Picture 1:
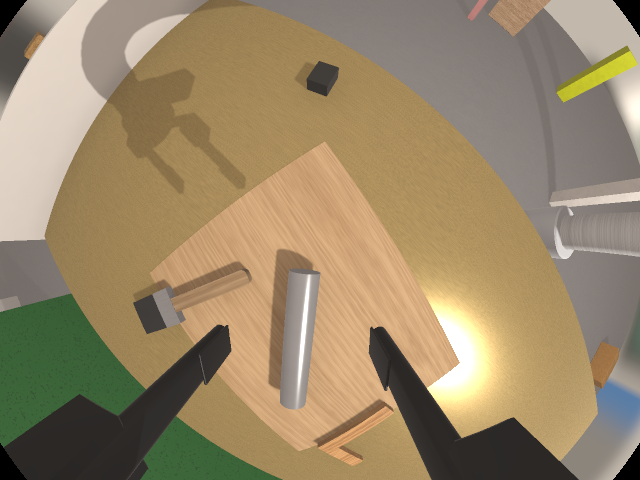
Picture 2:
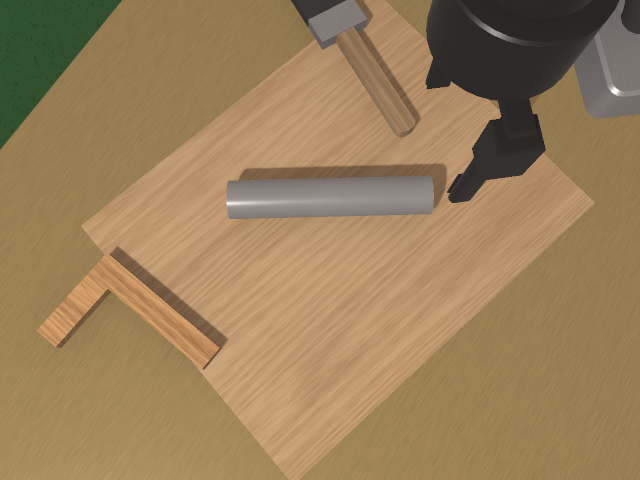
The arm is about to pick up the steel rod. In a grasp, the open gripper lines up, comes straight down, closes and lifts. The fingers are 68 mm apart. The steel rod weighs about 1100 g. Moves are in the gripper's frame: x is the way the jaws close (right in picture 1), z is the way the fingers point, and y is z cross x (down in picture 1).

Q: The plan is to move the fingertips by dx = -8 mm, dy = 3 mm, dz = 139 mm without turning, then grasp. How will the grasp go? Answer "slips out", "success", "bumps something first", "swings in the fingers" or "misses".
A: swings in the fingers

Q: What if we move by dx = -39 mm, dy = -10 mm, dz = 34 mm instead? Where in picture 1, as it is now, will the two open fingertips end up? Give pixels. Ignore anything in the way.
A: (193, 297) and (294, 301)

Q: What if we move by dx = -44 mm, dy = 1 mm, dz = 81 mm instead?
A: (216, 295) and (294, 298)

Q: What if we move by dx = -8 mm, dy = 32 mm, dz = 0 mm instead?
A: (225, 386) and (351, 392)

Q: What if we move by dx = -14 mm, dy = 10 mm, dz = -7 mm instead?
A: (202, 358) and (340, 367)

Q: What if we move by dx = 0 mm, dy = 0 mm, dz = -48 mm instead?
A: (184, 393) and (399, 402)

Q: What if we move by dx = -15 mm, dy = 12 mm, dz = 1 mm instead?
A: (208, 353) and (338, 360)

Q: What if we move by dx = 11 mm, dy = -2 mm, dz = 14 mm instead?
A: (256, 326) and (383, 325)
